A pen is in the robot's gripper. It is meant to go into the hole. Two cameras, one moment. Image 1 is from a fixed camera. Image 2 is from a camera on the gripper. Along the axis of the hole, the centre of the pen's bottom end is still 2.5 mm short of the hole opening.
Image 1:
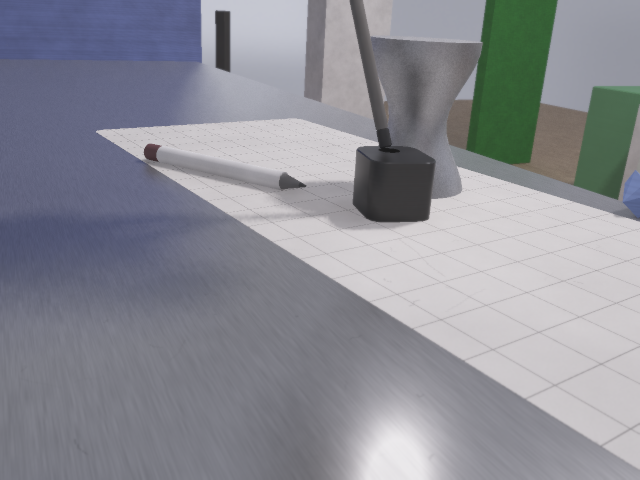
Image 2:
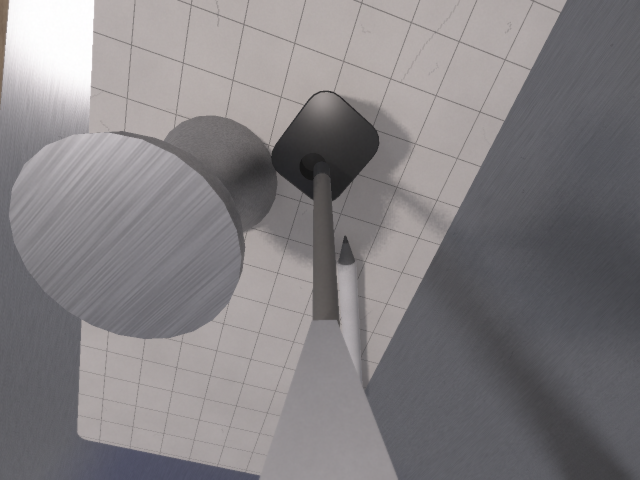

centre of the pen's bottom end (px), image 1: (386, 147)
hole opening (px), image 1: (389, 150)
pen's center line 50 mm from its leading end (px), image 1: (369, 66)
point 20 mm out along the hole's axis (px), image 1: (392, 118)
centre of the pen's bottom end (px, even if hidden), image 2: (321, 167)
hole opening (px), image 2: (313, 166)
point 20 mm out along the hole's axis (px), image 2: (312, 175)
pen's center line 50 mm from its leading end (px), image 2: (323, 235)
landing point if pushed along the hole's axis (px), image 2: (321, 166)
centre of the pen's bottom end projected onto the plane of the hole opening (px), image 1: (385, 151)
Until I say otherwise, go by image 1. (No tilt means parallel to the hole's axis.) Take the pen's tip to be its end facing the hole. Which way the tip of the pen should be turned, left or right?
It should be turned to the left.
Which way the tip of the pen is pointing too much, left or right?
It points too much to the right.
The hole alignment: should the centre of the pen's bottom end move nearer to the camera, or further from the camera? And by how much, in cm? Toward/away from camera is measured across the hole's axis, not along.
further, 0.4 cm
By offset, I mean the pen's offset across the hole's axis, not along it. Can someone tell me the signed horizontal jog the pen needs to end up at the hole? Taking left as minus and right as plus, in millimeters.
+2 mm
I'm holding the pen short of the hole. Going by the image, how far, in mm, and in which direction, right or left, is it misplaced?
2 mm, left
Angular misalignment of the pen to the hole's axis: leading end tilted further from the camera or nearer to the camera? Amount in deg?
nearer, 9 degrees
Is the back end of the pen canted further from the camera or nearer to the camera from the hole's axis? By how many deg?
further, 9 degrees
